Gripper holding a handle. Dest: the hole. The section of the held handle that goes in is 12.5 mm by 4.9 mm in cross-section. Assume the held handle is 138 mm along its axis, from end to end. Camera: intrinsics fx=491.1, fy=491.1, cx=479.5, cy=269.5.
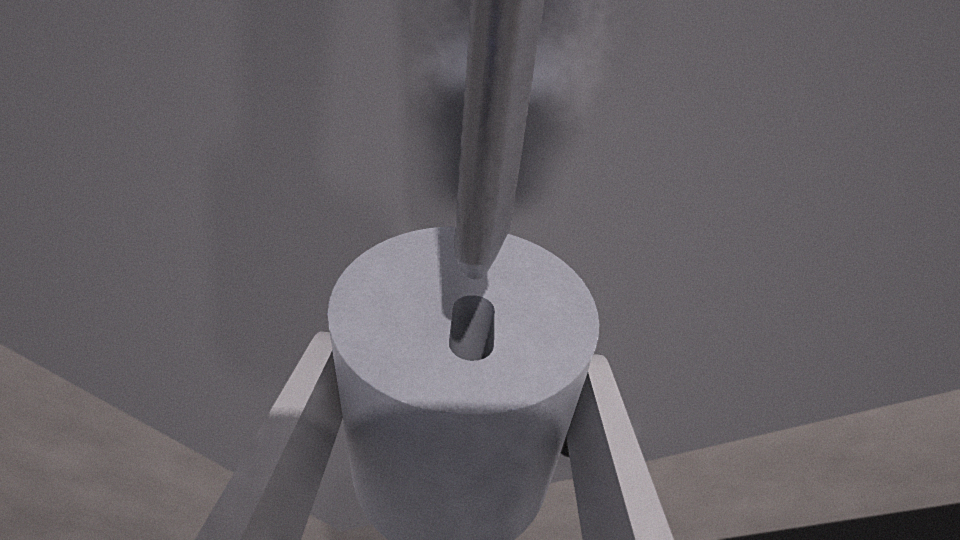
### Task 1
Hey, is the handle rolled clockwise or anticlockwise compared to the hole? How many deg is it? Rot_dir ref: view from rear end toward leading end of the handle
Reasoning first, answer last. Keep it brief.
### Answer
Across its leading end, its midline runs from [470, 260] to [490, 266]
Matched to the hole, that would run from [469, 262] to [491, 264]
So it's rolled about 18° clockwise
Answer: Clockwise, 18°
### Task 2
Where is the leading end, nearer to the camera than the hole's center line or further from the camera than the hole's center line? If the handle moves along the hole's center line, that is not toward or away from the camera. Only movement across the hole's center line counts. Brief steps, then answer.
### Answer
Leading end at [480, 263], hole at [472, 325]
Gap along the axis ≈ 15.4 mm
Pushed straight in, it lands at [472, 341]
Its miss has a component of 15.9 px nearer to the camera
Scale that way ≈ 4.61 px/mm
Offset = 15.9 / 4.61 = 3.4 mm
Answer: Nearer
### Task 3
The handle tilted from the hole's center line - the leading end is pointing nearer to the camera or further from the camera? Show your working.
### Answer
Leading end at [480, 263]
20 mm back along its center line: [497, 117]
If it were straight, that would be at [495, 120]
The difference has a component of 2.6 px further from the camera
At about 3.45 px/mm, that's 2.6 / 3.45 = 0.8 mm
Its rear end leans asin(0.8 / 20) = 2° that way, so its leading end points nearer to the camera
Answer: Nearer
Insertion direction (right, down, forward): [-0.08, 0.78, 0.62]
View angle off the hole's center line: 45°
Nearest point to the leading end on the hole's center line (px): [480, 248]
